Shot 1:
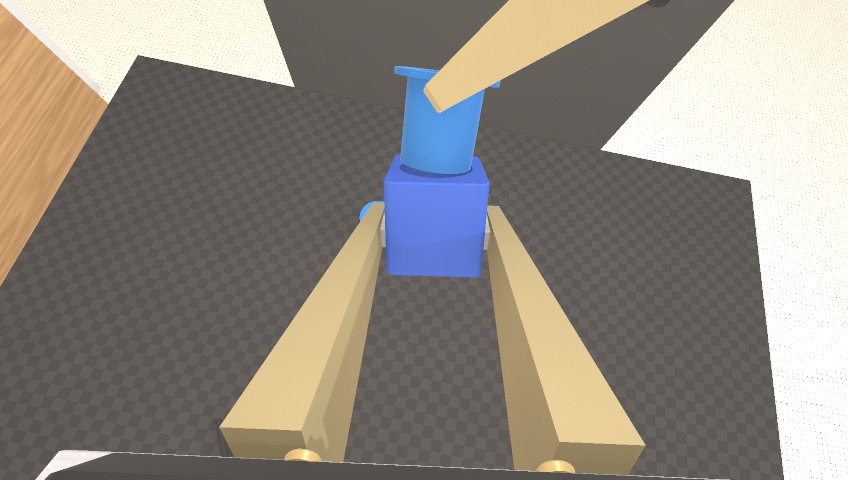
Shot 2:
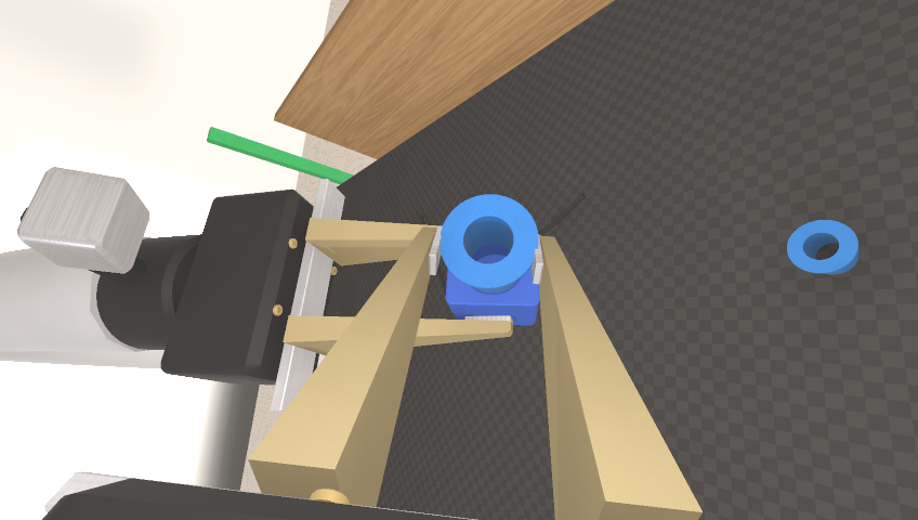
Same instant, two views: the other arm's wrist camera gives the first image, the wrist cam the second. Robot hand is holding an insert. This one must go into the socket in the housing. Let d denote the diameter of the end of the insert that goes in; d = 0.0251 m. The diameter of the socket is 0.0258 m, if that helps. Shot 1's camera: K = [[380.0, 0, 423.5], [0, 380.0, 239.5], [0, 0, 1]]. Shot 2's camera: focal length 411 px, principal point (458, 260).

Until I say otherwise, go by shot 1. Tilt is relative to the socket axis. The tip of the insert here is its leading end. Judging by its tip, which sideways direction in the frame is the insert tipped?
Left
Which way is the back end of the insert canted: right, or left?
It's canted right.
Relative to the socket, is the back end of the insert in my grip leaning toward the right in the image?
Yes
